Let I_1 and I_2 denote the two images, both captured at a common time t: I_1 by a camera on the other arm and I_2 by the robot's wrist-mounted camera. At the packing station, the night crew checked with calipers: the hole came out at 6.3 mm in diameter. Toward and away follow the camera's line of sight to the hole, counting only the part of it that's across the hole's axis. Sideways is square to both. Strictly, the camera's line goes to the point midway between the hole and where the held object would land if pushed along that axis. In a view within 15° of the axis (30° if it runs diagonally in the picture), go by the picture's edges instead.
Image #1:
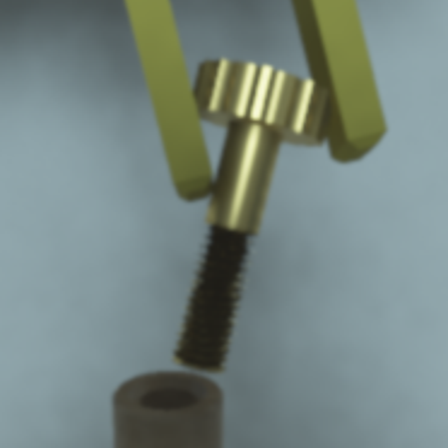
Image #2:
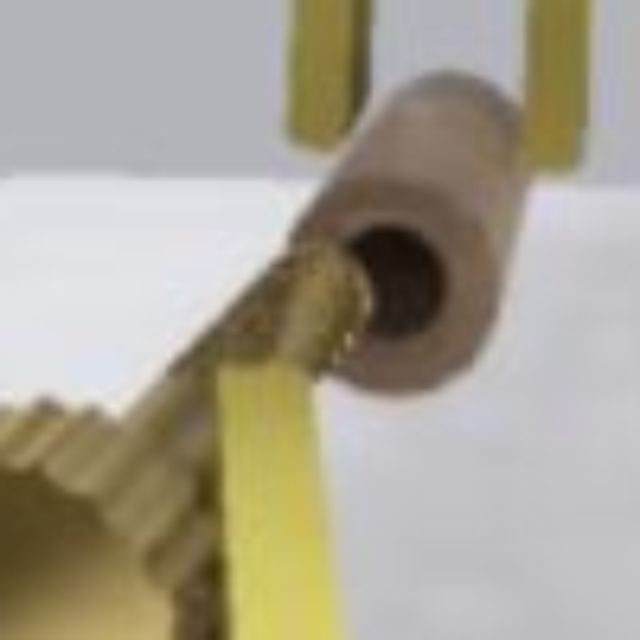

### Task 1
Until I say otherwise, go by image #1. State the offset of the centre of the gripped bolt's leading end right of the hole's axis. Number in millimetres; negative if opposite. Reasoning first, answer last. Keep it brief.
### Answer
Tip at (197, 366), hole at (168, 392)
Gap along the axis ≈ 3.1 mm
Pushed straight in, it lands at (197, 392)
Its miss has a component of 29.5 px right
Scale that way ≈ 9.4 px/mm
Offset = 29.5 / 9.4 = 3.1 mm
Answer: 3.1
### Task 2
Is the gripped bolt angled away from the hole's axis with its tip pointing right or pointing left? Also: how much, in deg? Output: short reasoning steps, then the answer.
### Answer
Tip at (197, 366)
30 mm back along its center line: (266, 85)
If it were straight, that would be at (197, 70)
The difference has a component of 73.2 px right
At about 10.2 px/mm, that's 73.2 / 10.2 = 7.2 mm
Its back end leans asin(7.2 / 30) = 14° that way, so its tip points left
Answer: 14 deg left
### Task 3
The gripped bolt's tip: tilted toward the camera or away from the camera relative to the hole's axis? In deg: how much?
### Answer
13 deg toward
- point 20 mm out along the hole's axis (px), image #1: (165, 208)
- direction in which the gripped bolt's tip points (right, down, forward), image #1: [-0.24, 0.97, 0.08]
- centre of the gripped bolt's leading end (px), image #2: (321, 291)
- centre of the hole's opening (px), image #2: (387, 286)
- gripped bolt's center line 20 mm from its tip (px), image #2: (143, 490)
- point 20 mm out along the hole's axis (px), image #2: (333, 398)
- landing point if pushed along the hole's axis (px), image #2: (329, 277)
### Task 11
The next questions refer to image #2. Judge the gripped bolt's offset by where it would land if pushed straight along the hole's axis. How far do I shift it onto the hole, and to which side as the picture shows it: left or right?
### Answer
2.9 mm to the right
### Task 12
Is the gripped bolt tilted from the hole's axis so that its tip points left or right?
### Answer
right
